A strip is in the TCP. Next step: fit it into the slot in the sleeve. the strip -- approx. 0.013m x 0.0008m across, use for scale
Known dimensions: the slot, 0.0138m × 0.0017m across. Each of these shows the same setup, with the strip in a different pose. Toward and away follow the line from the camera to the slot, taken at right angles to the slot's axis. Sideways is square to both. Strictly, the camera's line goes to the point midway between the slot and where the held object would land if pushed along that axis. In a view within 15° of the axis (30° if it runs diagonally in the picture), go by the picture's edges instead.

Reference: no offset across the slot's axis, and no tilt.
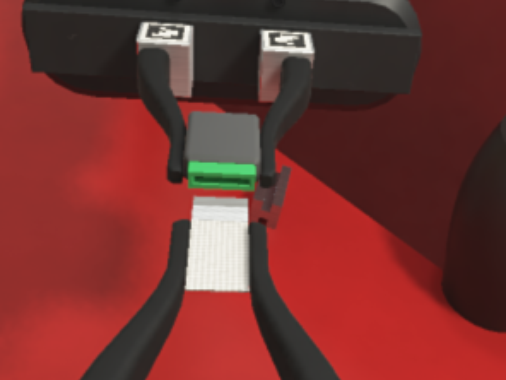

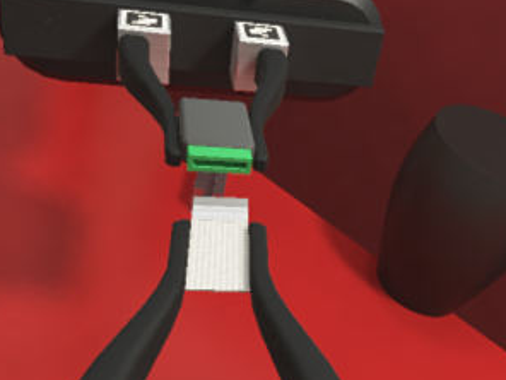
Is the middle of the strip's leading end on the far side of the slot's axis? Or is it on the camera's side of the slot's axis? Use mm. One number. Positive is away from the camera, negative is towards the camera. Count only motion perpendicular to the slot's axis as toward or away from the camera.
-2
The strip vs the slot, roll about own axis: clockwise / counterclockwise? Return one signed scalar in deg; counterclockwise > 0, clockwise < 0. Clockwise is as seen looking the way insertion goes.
4
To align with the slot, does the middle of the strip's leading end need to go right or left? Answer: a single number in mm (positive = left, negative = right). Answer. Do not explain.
-1
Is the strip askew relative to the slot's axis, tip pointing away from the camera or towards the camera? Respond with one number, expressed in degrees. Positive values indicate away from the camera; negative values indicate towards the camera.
1
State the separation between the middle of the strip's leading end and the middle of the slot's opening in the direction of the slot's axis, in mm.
20

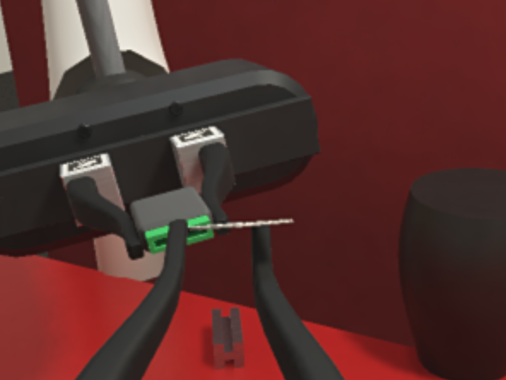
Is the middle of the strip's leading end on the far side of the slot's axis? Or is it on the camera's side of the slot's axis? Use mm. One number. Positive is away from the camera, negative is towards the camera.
-3
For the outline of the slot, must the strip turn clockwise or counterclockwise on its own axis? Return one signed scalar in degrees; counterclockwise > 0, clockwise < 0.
13
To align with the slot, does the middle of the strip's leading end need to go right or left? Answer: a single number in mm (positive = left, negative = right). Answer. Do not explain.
6
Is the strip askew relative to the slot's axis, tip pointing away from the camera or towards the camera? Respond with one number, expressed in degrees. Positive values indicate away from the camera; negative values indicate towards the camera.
11
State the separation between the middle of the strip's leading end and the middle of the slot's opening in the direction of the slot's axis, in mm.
10

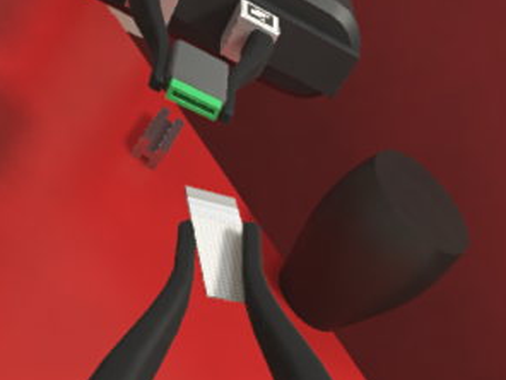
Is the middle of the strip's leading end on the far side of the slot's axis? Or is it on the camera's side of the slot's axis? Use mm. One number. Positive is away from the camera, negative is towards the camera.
-9
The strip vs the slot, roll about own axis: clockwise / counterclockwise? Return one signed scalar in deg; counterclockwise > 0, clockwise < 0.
2
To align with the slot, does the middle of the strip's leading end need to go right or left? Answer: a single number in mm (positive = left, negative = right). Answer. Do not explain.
7
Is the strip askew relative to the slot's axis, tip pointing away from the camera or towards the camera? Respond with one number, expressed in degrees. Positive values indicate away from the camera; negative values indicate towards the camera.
-5
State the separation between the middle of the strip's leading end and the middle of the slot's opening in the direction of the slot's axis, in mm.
62

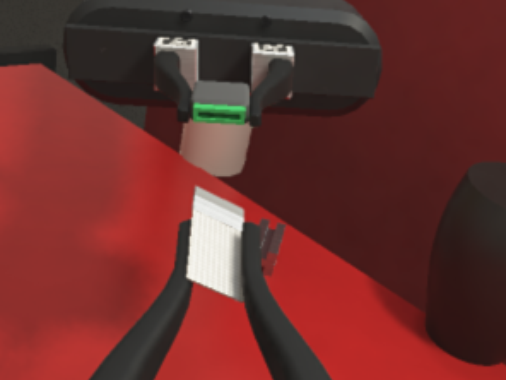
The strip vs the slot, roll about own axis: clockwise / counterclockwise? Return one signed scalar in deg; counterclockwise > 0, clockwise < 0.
-27
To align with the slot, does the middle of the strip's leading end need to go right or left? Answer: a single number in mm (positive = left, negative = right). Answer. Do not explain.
2
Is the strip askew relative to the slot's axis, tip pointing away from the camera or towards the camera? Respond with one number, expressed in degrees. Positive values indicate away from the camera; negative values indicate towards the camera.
-10
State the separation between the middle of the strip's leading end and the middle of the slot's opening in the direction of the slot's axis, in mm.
71

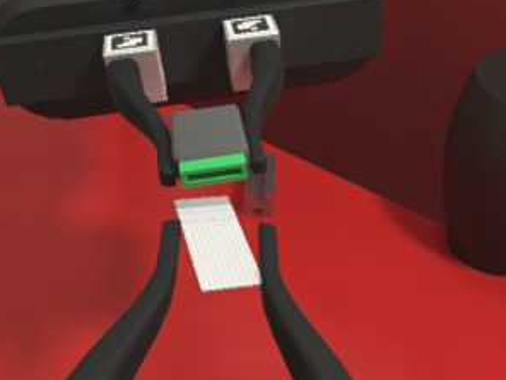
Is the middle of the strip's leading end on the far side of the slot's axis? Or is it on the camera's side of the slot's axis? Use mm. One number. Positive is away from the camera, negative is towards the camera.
0
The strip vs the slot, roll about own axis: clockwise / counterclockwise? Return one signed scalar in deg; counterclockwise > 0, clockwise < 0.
-9
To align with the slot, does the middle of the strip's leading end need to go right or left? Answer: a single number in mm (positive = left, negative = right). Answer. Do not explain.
-4
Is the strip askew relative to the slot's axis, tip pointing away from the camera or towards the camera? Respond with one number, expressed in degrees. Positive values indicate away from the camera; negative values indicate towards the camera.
0
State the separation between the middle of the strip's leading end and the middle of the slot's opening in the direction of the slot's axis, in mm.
10

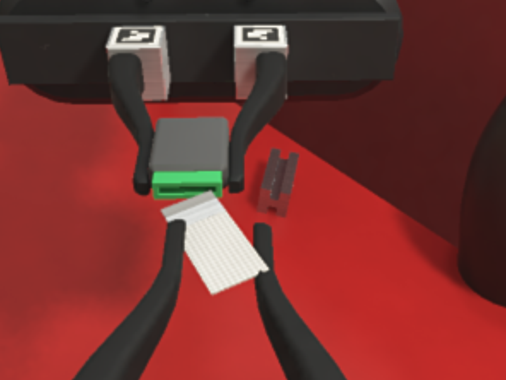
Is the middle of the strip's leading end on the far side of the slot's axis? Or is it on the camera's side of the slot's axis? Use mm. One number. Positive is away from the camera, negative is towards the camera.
0
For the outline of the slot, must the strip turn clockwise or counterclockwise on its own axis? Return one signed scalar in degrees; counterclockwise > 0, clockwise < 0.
-10
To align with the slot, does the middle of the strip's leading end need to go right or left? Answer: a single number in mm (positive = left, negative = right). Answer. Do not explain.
0
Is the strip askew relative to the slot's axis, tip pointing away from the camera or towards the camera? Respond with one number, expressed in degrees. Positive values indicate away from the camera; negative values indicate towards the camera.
6
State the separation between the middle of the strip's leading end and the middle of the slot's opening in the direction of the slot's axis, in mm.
5

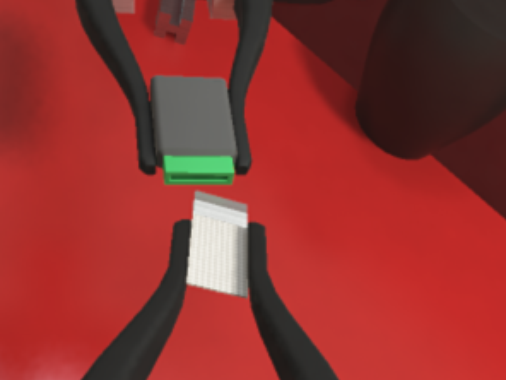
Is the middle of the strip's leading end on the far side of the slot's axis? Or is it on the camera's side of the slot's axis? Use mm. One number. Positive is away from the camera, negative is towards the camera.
1
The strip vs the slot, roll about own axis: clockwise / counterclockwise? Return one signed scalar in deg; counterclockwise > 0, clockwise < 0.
-11
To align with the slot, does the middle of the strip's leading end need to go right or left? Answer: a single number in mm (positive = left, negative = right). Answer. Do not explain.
5
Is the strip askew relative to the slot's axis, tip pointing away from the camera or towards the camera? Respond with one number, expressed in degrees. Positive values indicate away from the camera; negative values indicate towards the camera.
21
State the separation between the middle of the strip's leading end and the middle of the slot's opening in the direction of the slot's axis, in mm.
6
